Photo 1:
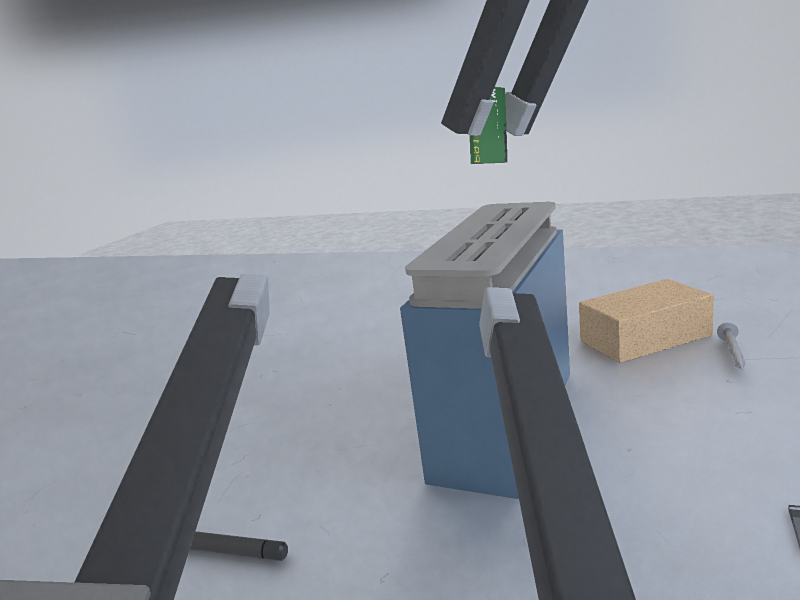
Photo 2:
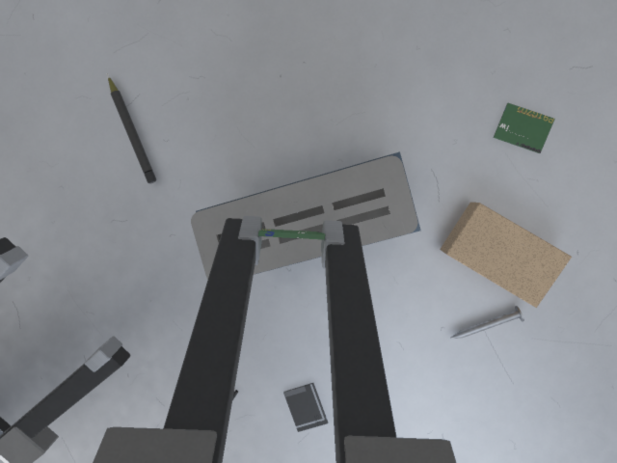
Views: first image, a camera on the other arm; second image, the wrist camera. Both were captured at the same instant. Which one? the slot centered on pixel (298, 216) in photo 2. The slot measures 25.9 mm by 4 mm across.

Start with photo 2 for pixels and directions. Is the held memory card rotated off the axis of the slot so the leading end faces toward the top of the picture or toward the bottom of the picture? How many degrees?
Down, 3.0°

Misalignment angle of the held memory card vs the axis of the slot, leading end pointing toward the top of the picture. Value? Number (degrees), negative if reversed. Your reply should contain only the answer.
-3.0

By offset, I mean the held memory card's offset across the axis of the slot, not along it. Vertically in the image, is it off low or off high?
Low

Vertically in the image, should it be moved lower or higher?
Higher

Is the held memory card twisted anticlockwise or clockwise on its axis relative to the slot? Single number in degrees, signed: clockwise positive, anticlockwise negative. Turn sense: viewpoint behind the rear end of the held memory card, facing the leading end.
+18.7

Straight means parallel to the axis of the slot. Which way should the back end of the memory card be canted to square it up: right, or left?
It should be canted left.

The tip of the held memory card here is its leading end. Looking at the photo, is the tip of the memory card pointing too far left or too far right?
It's pointing too far left.
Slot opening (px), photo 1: [482, 231]
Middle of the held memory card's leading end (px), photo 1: [489, 163]
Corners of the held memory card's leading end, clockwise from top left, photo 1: [470, 164], [474, 163], [507, 162], [503, 162]
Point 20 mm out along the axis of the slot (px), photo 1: [478, 187]
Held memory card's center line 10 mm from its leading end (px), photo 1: [488, 139]
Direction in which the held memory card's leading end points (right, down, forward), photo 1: [0.07, 0.98, 0.18]
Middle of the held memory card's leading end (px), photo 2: [292, 232]
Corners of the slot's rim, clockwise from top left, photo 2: [272, 219], [322, 205], [324, 213], [275, 226]
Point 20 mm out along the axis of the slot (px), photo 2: [291, 218]
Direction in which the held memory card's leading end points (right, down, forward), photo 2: [-0.04, -0.03, 1.00]
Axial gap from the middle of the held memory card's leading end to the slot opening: 30.1 mm
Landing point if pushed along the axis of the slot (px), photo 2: [302, 227]
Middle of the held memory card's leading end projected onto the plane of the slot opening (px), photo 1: [495, 230]

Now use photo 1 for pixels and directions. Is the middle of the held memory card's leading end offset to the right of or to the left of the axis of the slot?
Right

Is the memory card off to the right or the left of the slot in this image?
The right

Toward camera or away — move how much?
1.7 mm away from the camera.

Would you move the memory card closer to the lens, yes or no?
No
